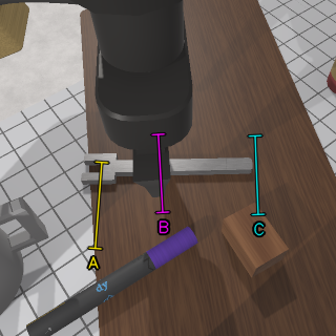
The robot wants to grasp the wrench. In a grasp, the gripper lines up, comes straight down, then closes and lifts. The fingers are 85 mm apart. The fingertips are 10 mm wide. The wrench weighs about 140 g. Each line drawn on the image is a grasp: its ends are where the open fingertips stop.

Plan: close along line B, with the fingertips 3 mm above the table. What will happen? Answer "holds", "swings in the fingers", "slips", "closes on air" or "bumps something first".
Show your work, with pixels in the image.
Open fingertips: (158, 134) and (162, 212)
Way in: clear.
The fingers overlap it by 5 mm from their tips.
Width at the pads: 13 mm
Once gripped, the pads press on it head-on.
Weight: about 140 g
Center of mass: (160, 167), 1 mm horizontally from the middle of where it's gripped
The pads can hold that.
Answer: holds
